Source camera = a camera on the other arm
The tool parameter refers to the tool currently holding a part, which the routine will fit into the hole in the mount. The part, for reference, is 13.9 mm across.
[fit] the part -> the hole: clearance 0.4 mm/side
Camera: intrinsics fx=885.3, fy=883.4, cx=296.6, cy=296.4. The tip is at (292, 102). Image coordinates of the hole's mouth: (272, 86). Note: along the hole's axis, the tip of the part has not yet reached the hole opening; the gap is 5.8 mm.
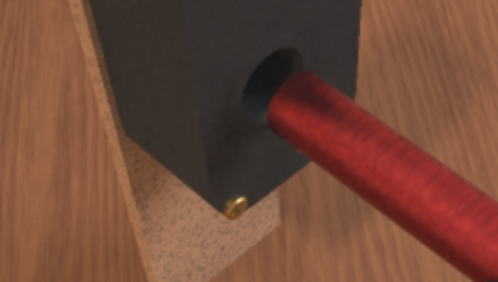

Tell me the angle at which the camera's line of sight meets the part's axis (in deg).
59
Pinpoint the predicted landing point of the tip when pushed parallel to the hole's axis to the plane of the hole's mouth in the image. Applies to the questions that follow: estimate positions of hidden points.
(271, 87)
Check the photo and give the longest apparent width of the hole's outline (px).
75
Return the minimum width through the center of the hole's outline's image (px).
40
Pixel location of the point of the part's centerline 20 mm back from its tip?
(367, 156)
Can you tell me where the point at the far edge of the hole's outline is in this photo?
(287, 98)
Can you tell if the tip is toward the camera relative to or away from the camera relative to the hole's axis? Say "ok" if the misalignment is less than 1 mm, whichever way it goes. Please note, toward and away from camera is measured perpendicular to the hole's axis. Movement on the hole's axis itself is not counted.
ok
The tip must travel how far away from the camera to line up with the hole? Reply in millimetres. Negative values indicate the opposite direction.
0
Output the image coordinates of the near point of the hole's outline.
(255, 74)
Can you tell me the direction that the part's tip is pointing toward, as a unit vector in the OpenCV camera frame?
[-0.71, -0.59, 0.39]
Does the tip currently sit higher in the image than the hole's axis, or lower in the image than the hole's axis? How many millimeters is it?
0 mm
